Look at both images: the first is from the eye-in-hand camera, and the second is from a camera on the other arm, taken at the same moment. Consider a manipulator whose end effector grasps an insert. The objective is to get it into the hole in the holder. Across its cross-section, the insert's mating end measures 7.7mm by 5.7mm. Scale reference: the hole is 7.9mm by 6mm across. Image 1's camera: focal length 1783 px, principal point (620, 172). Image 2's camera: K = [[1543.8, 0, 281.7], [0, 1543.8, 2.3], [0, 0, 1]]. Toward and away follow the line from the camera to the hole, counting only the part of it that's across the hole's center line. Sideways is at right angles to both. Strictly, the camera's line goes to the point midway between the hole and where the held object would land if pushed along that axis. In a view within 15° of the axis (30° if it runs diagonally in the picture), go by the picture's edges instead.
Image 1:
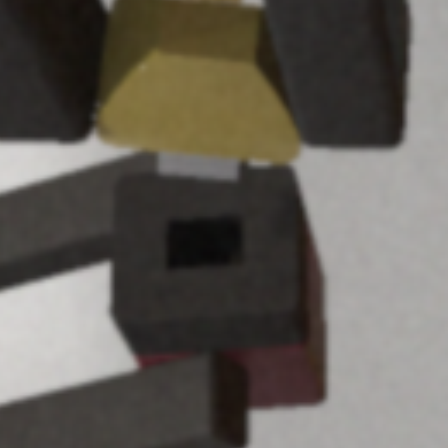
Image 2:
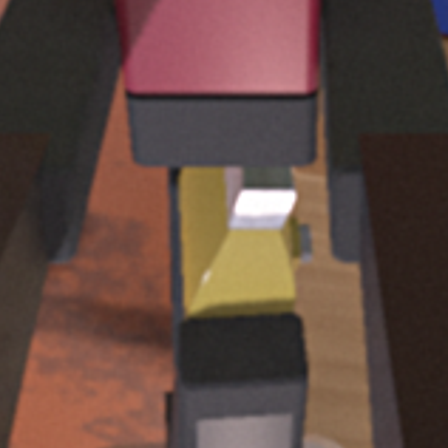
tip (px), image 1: (200, 151)
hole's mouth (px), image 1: (204, 241)
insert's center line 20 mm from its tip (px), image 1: (205, 83)
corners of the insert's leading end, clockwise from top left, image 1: (164, 120), (241, 128), (236, 181), (158, 174)
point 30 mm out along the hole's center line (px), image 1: (148, 102)
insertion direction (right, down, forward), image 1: [-0.03, 0.46, 0.89]
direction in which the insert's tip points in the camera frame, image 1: [-0.24, 0.30, 0.92]
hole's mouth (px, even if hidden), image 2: (226, 89)
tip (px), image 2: (266, 160)
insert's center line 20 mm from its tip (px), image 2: (236, 240)
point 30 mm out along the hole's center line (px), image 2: (233, 267)
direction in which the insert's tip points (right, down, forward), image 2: [0.18, -0.55, -0.82]
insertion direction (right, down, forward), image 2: [0.00, -0.71, -0.70]
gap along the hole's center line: 13.2 mm
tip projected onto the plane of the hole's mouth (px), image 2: (265, 76)
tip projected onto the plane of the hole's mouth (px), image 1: (221, 208)

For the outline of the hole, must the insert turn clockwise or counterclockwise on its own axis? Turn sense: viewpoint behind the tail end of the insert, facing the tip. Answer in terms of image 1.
counterclockwise

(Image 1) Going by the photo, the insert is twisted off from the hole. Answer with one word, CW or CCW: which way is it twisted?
CW

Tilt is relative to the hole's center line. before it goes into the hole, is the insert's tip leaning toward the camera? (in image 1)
no

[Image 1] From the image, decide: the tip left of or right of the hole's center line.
right

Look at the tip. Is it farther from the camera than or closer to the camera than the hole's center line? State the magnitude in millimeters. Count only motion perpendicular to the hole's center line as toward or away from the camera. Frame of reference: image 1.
3.0 mm farther

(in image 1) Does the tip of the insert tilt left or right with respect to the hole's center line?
left

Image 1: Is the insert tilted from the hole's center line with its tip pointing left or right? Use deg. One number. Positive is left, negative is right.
7

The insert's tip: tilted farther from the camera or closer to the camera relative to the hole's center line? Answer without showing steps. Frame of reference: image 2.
closer

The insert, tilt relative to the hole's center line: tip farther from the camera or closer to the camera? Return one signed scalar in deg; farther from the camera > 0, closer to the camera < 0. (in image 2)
-12
